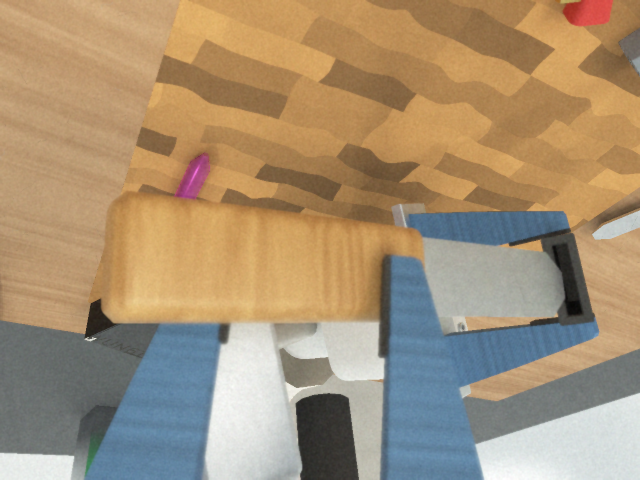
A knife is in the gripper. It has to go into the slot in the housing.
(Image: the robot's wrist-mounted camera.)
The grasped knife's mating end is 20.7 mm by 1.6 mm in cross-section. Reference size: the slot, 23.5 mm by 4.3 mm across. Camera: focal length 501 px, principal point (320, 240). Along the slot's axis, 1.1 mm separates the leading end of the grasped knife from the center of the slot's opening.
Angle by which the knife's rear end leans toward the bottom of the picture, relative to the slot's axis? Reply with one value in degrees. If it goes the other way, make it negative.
-5

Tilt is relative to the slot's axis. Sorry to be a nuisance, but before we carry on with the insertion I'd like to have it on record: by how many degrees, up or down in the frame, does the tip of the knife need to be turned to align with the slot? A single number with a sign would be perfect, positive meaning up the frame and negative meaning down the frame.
+5°

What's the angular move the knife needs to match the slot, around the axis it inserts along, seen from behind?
2 degrees counterclockwise

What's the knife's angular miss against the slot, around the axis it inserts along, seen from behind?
2 degrees clockwise

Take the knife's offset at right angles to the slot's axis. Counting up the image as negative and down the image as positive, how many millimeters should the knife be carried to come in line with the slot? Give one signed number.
-1.8 mm

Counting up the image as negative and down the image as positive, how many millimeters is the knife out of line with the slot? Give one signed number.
+1.8 mm

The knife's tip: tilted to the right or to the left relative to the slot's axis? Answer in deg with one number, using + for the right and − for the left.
+31

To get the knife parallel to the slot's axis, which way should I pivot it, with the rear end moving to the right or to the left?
right

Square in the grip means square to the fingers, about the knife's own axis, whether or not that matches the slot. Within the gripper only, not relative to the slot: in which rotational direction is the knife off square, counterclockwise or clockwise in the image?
Counterclockwise

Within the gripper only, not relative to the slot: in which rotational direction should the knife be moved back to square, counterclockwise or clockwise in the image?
Clockwise
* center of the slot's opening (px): (566, 279)
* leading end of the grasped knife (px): (562, 285)
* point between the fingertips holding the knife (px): (312, 250)
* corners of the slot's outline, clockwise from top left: (551, 245), (565, 243), (582, 314), (568, 315)
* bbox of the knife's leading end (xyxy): [559, 272, 565, 298]
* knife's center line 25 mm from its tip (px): (513, 282)
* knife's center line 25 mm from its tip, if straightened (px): (560, 293)
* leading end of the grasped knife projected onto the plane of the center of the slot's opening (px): (562, 284)
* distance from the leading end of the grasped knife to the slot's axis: 2.3 mm
